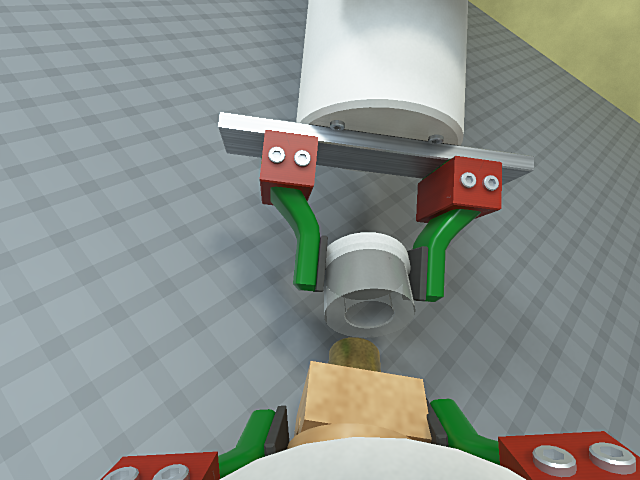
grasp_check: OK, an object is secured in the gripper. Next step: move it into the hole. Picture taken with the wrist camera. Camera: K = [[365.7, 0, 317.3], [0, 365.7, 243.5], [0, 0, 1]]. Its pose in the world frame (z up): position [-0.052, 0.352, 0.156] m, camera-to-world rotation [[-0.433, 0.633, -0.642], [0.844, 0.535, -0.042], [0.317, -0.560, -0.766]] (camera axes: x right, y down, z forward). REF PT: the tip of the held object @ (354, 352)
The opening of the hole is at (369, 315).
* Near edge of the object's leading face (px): (352, 337)
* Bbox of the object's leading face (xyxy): [330, 337, 378, 366]
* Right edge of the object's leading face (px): (378, 352)
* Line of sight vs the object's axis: 54°
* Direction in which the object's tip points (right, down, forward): [0.08, -0.61, 0.79]
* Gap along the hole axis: 13 mm
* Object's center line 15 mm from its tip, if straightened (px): (358, 402)
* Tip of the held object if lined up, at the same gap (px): (373, 352)
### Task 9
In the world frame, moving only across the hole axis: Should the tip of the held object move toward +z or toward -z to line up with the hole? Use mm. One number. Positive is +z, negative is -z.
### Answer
2
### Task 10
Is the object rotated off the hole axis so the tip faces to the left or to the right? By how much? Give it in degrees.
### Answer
3° right
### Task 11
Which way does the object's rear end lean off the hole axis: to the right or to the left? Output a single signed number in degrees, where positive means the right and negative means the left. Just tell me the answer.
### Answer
-3
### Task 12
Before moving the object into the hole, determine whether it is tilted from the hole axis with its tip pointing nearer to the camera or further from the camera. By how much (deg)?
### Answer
10° further
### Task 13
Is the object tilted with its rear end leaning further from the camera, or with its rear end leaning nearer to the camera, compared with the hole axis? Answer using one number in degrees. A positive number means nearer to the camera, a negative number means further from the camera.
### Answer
10
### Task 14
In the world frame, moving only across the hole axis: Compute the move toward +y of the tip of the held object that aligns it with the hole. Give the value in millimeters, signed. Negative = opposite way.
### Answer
5
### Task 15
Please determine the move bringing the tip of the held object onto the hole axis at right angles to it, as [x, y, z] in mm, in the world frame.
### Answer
[-2.6, 5.0, 1.8]
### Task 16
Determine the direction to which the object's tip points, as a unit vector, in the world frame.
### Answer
[-0.93, -0.30, -0.24]
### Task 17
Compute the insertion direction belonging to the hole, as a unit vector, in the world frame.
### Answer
[-0.90, -0.42, -0.11]
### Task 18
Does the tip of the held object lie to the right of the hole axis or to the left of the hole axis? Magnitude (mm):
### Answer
6 mm left
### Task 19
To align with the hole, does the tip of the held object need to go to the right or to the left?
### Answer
Right
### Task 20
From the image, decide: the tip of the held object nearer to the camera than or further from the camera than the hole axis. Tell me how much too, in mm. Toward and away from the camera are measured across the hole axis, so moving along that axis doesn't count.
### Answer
1 mm nearer
